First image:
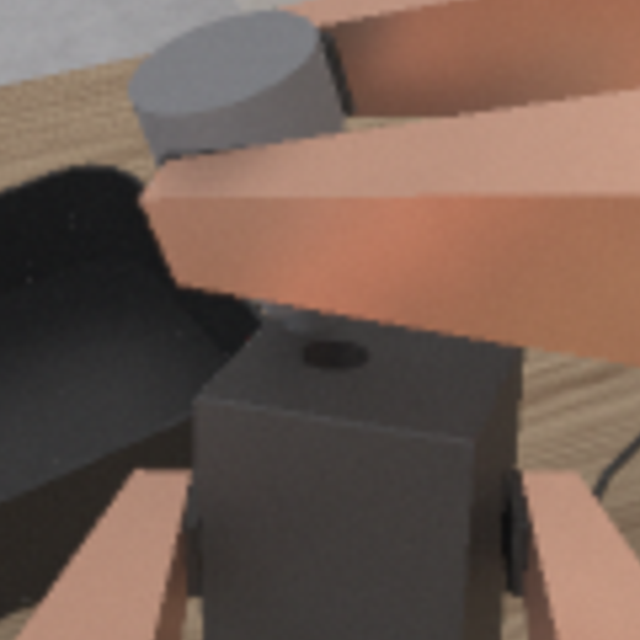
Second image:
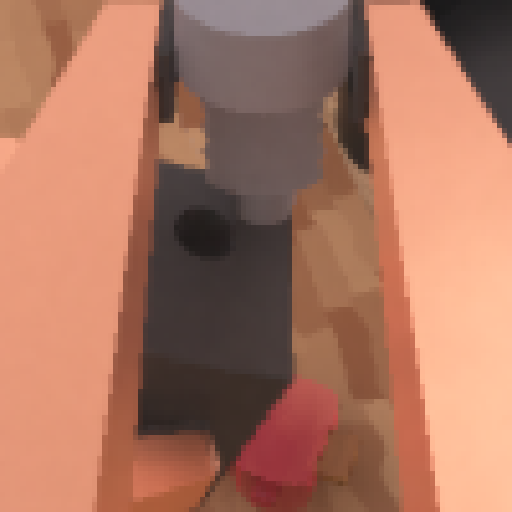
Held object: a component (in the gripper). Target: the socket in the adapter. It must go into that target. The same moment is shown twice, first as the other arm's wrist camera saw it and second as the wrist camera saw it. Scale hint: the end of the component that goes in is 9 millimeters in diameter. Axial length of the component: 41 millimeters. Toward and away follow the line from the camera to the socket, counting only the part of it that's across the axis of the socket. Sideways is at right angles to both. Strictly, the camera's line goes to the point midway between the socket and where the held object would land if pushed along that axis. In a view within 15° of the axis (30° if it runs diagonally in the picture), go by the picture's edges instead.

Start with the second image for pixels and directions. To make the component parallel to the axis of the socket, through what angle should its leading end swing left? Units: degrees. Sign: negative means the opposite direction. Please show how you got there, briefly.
Leading end at (263, 207)
30 mm back along its center line: (262, 49)
If it were straight, that would be at (332, 84)
The difference has a component of 78.1 px left
At about 7.15 px/mm, that's 78.1 / 7.15 = 10.9 mm
Its back end leans asin(10.9 / 30) = 21° that way, so its leading end points right
Answer: 21

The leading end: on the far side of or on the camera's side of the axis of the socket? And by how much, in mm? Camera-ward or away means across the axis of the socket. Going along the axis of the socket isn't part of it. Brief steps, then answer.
The second image: leading end at (263, 207), socket at (205, 233)
The first image: leading end at (313, 313), socket at (334, 354)
Let g be the gap along the axis, d the offset away from the second image's camera, and s the offset to the right in the second image
s ≈ 5.9 mm
In the second image it looks 7.7 mm out along the axis: 0.62 g + 0.78 d - 0.02 s = 7.7
In the first image it looks 5.8 mm out along the axis: 0.91 g + 0.27 d + 0.33 s = 5.8
Solving: g = 1.6 mm, d = 8.7 mm
Answer: 8.7 mm to the far side
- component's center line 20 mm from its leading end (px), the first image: (270, 196)
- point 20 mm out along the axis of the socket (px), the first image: (336, 212)
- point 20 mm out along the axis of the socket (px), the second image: (246, 155)
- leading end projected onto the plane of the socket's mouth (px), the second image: (260, 213)
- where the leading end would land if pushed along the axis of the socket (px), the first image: (313, 324)
